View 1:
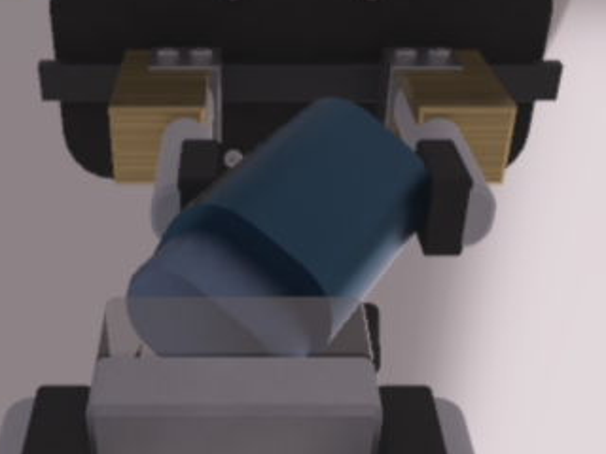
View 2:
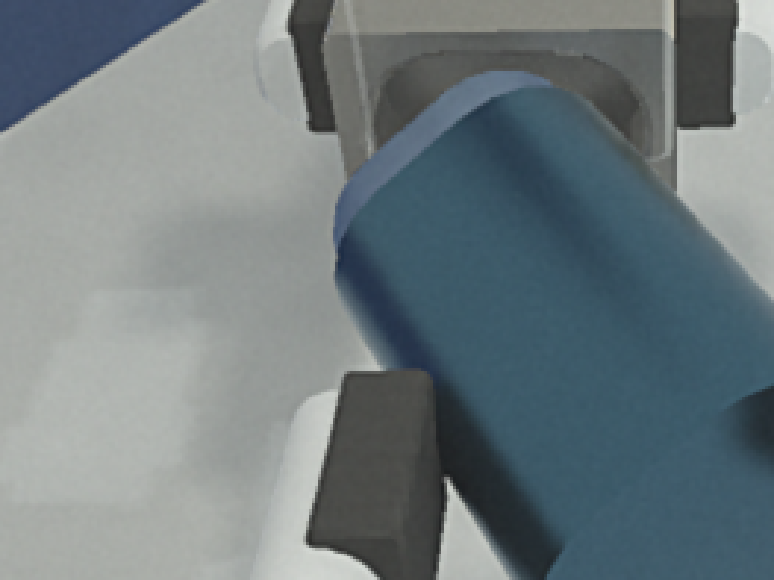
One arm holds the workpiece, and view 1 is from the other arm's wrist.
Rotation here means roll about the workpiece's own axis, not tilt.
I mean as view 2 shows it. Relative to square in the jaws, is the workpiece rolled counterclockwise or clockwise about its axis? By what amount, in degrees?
28.3 degrees counterclockwise
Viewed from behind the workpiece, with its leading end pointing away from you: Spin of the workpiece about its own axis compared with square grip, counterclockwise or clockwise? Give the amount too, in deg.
28.3 degrees counterclockwise
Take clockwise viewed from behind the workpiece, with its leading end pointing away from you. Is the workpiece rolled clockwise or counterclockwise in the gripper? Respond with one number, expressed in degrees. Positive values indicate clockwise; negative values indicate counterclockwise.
-28.3
